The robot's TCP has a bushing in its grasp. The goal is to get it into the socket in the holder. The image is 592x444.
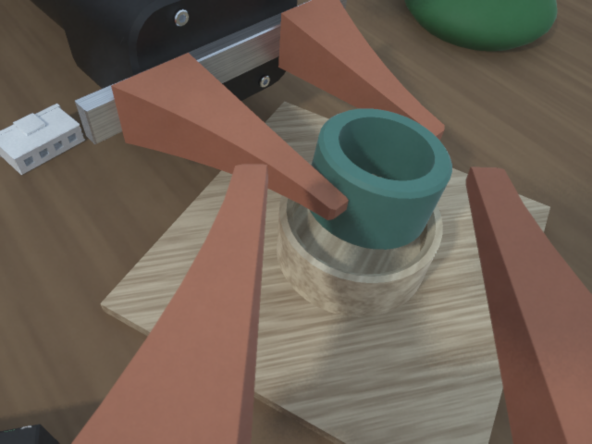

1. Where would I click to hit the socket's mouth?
[361, 212]
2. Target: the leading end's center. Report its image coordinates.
[366, 201]
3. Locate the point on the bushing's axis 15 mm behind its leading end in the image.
[380, 164]
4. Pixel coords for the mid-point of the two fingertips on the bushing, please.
[393, 171]
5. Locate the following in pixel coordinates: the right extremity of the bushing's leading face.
[426, 220]
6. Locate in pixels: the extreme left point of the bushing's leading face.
[307, 182]
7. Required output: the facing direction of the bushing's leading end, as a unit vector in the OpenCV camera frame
[-0.17, 0.68, 0.71]
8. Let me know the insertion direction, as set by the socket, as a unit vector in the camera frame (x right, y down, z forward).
[-0.07, 0.63, 0.77]
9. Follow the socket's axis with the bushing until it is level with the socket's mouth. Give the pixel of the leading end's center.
[364, 208]
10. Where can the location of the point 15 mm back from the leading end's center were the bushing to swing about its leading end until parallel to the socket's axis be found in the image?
[375, 166]
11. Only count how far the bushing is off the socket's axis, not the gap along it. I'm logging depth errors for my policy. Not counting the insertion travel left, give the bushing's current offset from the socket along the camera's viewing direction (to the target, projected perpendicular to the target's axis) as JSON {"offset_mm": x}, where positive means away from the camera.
{"offset_mm": 1.9}
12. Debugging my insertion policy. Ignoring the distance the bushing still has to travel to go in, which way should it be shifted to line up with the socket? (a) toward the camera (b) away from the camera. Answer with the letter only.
a
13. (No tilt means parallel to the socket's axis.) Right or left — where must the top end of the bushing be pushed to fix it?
It must be pushed to the left.
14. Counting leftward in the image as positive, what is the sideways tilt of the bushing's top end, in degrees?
-4°
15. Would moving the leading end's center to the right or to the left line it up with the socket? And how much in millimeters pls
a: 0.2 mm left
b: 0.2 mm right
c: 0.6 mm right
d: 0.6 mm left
d
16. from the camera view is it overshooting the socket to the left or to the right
to the right
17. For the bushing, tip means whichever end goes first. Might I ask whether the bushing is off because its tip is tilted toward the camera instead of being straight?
Yes
